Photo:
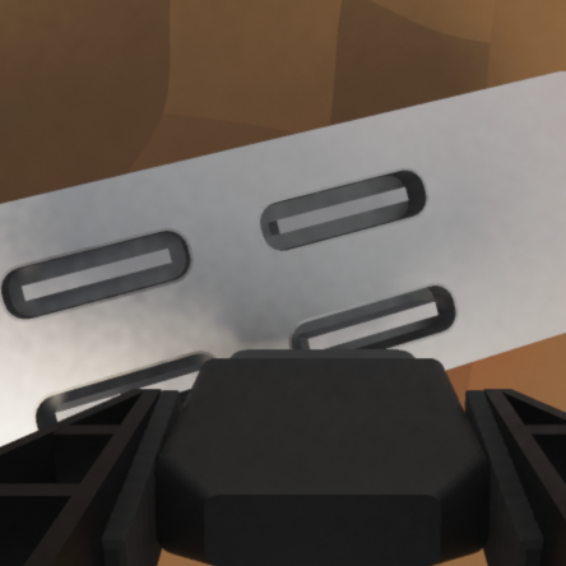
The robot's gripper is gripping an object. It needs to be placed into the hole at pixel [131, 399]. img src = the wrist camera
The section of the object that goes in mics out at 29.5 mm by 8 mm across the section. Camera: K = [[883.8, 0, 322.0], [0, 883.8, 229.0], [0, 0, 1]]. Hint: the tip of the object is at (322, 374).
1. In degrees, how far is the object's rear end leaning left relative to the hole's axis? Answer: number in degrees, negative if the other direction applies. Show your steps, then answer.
Tip at (322, 374)
50 mm back along its center line: (322, 530)
If it were straight, that would be at (438, 435)
The difference has a component of 110.6 px left
At about 9.96 px/mm, that's 110.6 / 9.96 = 11.1 mm
Its rear end leans asin(11.1 / 50) = 13° that way, so its tip points right
So: 13

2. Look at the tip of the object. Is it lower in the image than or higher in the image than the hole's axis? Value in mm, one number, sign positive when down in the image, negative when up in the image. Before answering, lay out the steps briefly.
Tip at (322, 374), hole at (131, 399)
Gap along the axis ≈ 14.5 mm
Pushed straight in, it lands at (302, 364)
Its miss has a component of 30.0 px up in the image
Scale that way ≈ 6.12 px/mm
Offset = 30.0 / 6.12 = 4.9 mm
So: -4.9

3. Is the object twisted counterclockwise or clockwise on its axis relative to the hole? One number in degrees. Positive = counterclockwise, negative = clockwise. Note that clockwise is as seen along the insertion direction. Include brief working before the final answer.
Across its tip, its midline runs from (225, 374) to (419, 374)
Matched to the hole, that would run from (228, 396) to (417, 352)
So it's rolled about 14° clockwise
So: -14

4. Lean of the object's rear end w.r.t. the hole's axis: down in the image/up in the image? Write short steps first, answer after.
Tip at (322, 374)
50 mm back along its center line: (322, 530)
If it were straight, that would be at (438, 435)
The difference has a component of 93.3 px down in the image
At about 10.48 px/mm, that's 93.3 / 10.48 = 8.9 mm
Its rear end leans asin(8.9 / 50) = 10° that way, so its tip points up in the image
So: down
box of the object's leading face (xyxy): [225, 349, 419, 399]
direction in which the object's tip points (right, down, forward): [0.00, -0.14, 0.99]
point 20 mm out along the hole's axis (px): (133, 420)
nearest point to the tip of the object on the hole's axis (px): (132, 414)
